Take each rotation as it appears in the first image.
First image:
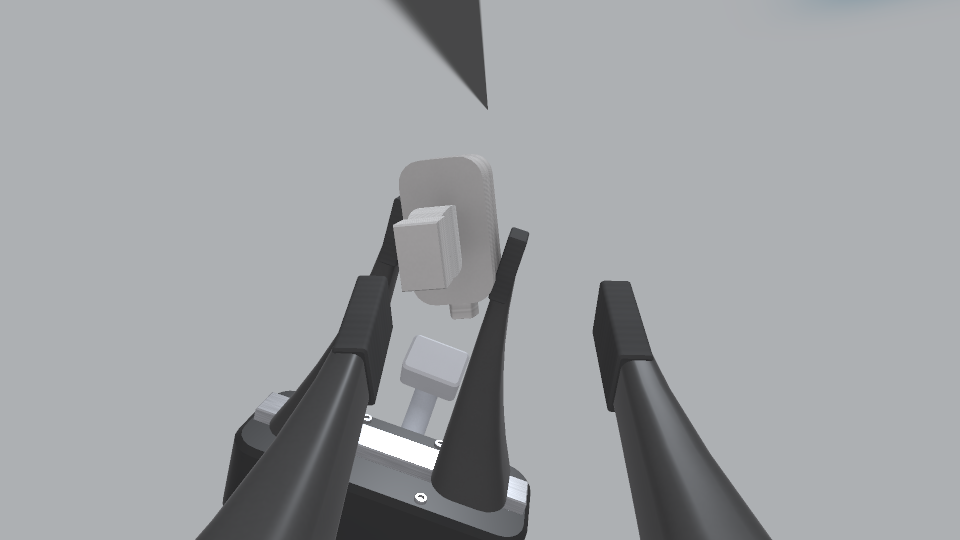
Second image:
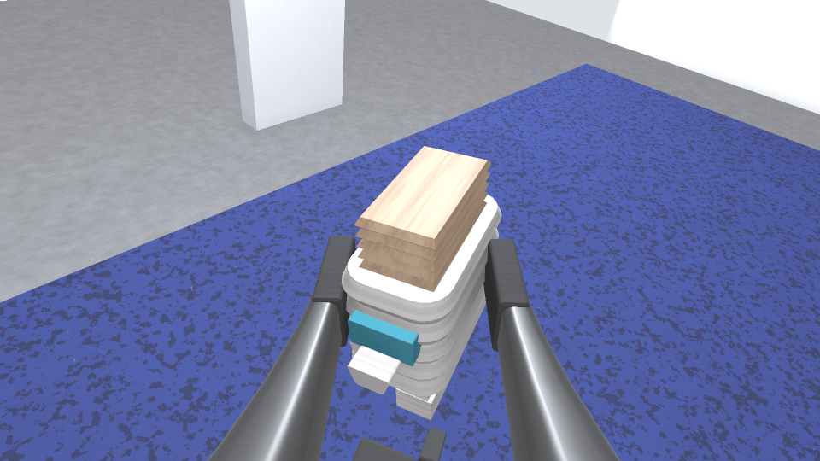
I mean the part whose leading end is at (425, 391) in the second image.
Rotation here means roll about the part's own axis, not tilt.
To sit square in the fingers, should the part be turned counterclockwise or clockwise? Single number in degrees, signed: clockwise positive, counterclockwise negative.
24
